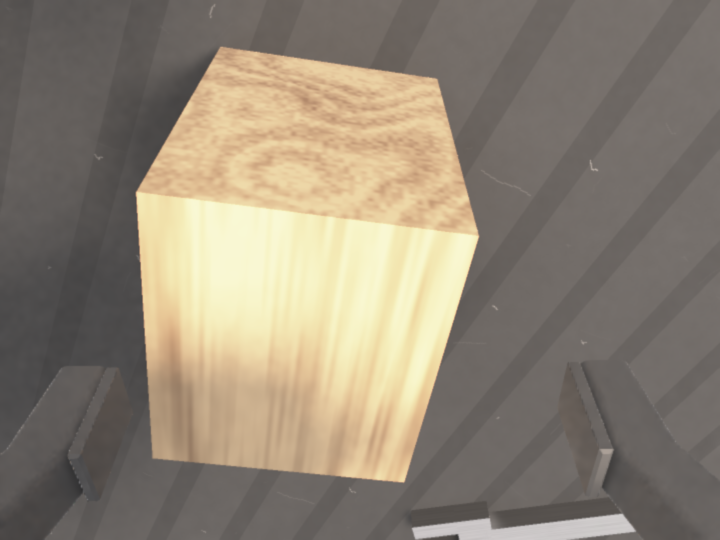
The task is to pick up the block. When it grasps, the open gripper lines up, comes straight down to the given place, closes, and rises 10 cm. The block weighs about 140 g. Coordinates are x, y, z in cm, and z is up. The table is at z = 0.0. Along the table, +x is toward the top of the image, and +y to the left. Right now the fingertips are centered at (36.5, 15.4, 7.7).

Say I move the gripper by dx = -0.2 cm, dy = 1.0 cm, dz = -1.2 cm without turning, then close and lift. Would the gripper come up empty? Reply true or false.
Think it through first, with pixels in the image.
Open fingertips: (97, 347) and (493, 342)
Their height above the table: 6.4 cm
Way in: clear.
The fingers overlap it by 0.7 cm from their tips.
Width at the pads: 5.5 cm
Once gripped, the pads press on it about 10° from head-on.
Weight: about 140 g
Center of mass: (307, 252), 0.2 cm horizontally from the middle of where it's gripped
The pads can hold that.
Answer: false

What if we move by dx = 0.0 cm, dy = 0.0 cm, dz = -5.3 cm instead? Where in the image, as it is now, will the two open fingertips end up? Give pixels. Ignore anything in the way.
(190, 230) and (507, 225)
